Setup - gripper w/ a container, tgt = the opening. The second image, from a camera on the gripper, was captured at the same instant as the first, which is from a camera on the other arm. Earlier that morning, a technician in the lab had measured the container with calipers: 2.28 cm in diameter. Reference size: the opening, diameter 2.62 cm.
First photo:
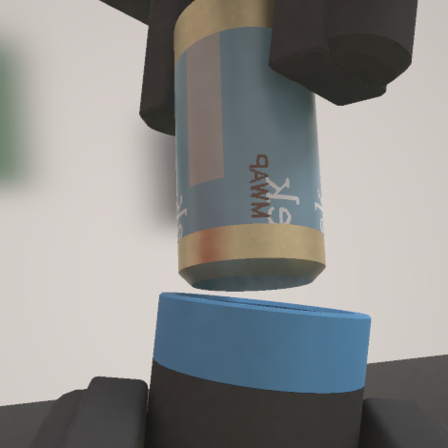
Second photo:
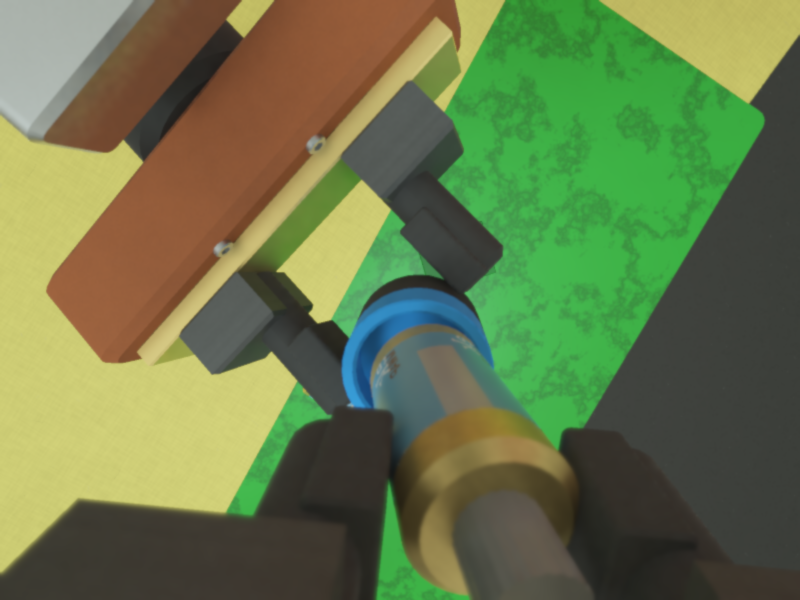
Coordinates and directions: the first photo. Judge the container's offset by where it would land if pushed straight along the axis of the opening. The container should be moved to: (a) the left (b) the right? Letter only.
b

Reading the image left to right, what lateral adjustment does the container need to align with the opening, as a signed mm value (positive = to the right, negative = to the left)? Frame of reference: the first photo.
+2 mm

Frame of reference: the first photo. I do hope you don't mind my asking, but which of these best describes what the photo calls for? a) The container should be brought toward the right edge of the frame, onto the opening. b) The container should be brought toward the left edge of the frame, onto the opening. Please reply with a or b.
a

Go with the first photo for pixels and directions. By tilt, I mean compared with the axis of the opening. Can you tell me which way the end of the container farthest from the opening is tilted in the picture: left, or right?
Left

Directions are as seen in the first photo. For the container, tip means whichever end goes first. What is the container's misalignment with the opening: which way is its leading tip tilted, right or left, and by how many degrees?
Right, 8 degrees

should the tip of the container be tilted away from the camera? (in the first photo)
yes

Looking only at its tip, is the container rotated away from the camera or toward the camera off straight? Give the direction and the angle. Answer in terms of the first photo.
Toward the camera, 7°

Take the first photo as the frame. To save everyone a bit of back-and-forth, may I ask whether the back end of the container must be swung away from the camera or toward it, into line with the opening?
Toward
